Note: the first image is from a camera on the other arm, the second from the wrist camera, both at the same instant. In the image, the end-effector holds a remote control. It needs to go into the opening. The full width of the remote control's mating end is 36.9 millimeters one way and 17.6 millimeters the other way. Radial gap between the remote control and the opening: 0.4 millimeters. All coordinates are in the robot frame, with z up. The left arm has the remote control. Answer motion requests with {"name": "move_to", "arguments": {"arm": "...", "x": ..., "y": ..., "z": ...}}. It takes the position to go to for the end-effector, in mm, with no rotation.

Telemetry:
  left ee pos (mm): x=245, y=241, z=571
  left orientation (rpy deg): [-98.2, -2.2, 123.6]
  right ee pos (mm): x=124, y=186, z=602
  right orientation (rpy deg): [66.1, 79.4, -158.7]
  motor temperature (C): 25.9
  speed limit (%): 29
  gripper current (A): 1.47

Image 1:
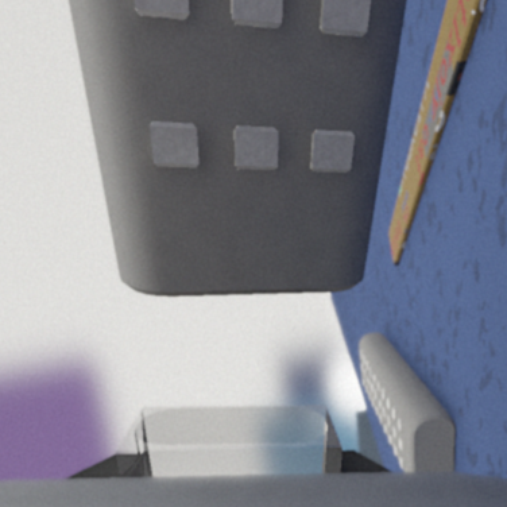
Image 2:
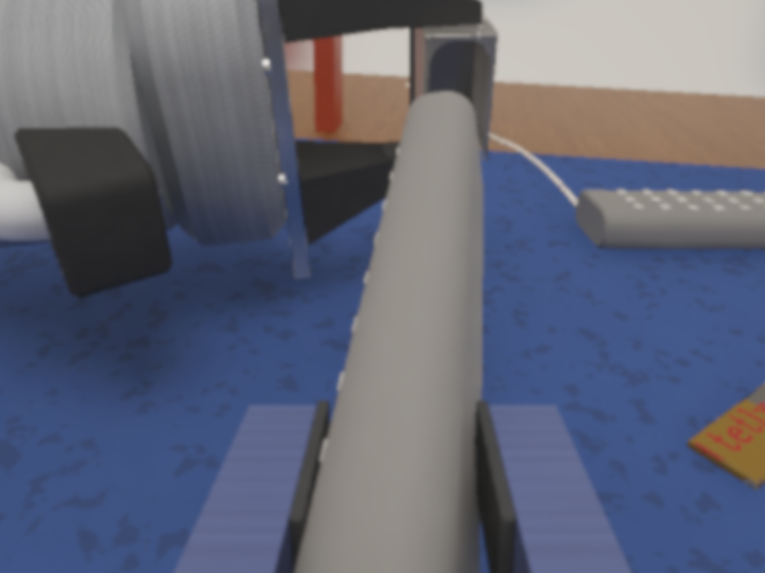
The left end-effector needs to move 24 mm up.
{"name": "move_to", "arguments": {"arm": "left", "x": 245, "y": 241, "z": 595}}
